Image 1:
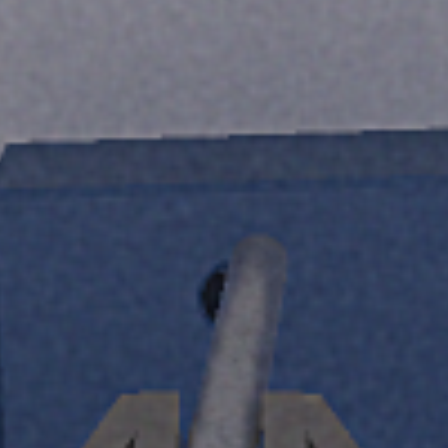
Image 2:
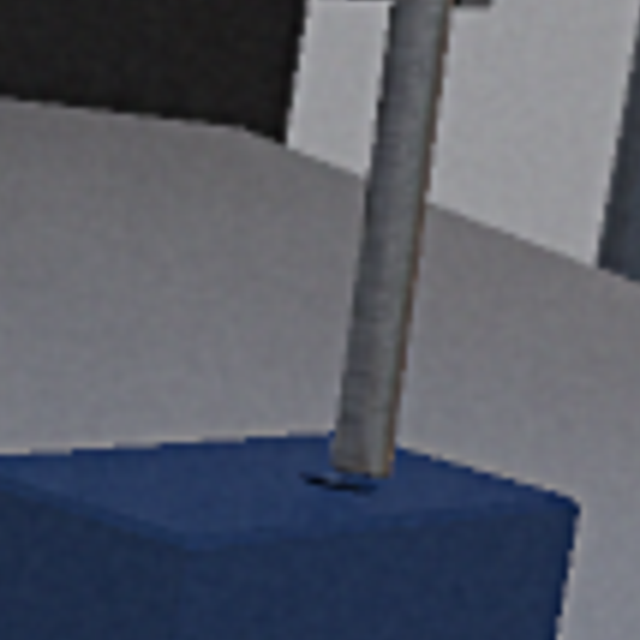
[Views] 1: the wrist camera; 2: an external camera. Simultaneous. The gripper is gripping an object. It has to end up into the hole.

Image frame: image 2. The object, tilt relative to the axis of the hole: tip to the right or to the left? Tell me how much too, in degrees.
right, 2°
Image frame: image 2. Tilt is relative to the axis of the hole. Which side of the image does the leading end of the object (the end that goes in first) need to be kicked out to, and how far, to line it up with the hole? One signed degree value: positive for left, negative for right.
2°
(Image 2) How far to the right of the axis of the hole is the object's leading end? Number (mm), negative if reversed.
1
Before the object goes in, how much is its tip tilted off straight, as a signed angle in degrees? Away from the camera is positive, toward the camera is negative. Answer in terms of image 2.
-6°
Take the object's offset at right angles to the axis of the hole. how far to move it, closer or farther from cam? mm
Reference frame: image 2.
farther, 3 mm
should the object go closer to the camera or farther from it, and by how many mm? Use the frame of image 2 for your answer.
farther from the camera, 3 mm
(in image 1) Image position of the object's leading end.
(259, 261)
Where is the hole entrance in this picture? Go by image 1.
(235, 298)
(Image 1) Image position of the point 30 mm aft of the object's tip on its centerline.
(234, 388)
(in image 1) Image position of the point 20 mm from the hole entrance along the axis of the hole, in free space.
(237, 355)
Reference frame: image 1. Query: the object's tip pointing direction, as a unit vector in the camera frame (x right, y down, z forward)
[0.07, -0.31, 0.95]
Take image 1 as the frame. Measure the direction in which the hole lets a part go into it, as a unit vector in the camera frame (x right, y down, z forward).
[0.00, -0.21, 0.98]
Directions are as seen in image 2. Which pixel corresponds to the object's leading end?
(360, 474)
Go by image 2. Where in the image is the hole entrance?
(338, 482)
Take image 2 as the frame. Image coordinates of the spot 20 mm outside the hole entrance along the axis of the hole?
(383, 211)
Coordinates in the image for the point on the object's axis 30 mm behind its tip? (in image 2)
(415, 55)
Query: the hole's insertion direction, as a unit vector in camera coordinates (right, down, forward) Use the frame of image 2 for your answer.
[-0.16, 0.96, 0.21]
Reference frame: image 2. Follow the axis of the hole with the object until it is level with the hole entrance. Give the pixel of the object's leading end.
(357, 494)
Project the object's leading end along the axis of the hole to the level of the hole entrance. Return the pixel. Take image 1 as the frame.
(259, 257)
